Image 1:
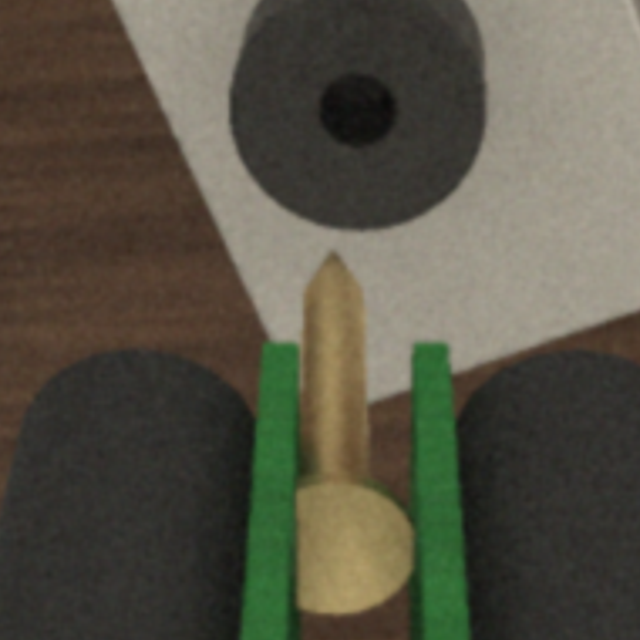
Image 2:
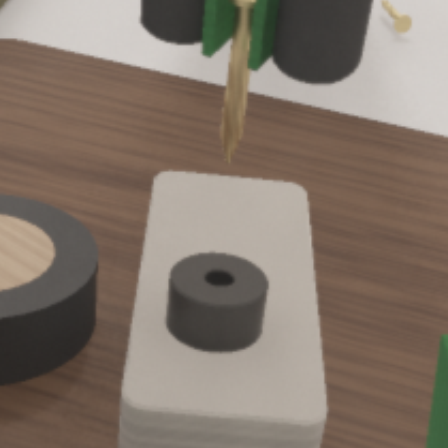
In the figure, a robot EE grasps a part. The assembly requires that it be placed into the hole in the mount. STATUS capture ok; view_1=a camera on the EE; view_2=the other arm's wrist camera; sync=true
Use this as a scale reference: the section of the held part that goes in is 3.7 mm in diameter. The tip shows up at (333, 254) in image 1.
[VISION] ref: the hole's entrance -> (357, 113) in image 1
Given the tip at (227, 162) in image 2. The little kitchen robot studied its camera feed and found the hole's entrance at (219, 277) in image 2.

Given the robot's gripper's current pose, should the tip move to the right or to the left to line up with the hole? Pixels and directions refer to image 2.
right

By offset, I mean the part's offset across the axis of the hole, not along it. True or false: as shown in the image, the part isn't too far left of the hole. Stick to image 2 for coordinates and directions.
False

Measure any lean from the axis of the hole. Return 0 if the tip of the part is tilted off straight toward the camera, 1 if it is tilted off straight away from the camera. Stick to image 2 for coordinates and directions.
1

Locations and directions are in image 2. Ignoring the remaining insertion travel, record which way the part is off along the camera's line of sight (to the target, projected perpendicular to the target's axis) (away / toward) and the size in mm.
Toward, 1 mm

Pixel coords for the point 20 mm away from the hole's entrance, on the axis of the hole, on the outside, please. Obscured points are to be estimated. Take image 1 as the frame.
(345, 215)

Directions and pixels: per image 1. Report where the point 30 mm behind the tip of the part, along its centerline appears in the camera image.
(334, 536)

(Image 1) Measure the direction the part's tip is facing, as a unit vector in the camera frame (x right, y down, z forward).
[0.00, -0.53, 0.85]

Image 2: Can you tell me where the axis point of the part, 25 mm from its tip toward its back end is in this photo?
(244, 27)

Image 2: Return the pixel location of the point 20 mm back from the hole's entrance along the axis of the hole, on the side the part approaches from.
(230, 181)

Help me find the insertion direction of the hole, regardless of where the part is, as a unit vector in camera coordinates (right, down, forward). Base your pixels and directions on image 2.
[-0.09, 0.80, 0.60]

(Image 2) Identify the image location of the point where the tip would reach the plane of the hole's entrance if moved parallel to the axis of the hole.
(214, 279)

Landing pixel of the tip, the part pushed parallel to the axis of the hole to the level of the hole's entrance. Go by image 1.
(348, 126)
